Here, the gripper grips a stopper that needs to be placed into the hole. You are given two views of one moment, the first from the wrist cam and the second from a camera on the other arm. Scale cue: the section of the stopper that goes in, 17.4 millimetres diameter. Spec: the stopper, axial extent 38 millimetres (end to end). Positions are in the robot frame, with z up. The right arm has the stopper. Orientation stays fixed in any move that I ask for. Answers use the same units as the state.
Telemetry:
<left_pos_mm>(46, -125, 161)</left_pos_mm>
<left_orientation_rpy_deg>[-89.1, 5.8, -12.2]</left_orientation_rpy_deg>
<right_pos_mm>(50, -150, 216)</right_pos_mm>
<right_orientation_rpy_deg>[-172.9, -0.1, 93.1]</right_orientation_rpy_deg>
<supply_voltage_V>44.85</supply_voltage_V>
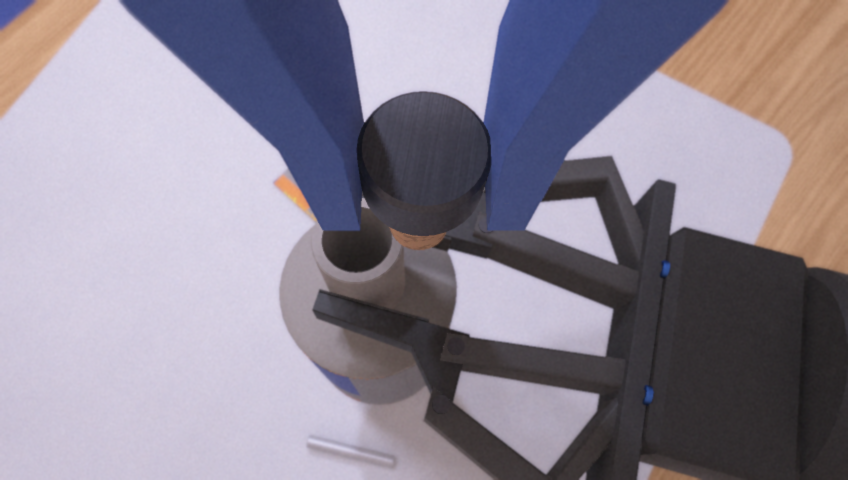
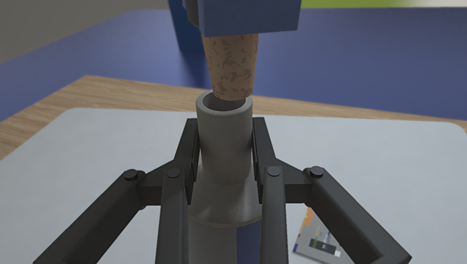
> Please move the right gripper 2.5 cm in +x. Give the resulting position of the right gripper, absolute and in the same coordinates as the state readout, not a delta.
(75, -150, 216)
